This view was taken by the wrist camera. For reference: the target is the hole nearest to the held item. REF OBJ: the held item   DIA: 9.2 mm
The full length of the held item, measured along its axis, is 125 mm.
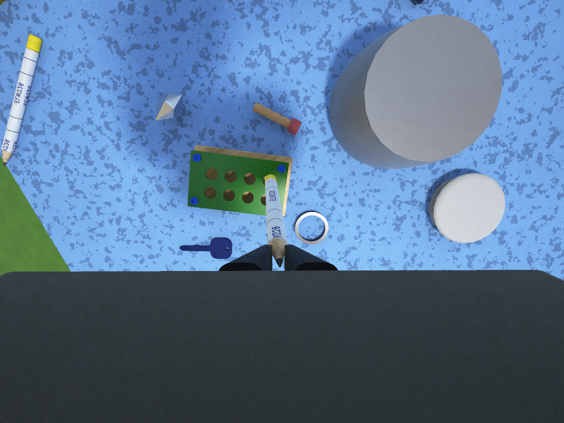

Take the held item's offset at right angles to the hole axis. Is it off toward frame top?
Yes

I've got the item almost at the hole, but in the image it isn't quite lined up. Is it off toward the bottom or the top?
top

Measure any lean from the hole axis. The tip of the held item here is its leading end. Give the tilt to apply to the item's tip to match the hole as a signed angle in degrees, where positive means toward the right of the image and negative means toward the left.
+3°

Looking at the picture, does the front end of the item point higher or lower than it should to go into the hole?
higher

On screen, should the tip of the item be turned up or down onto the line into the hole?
down

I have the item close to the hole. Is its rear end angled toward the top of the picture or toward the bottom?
Bottom

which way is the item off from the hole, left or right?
right

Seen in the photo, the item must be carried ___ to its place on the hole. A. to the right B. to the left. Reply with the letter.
B

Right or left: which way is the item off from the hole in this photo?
It's off to the right.
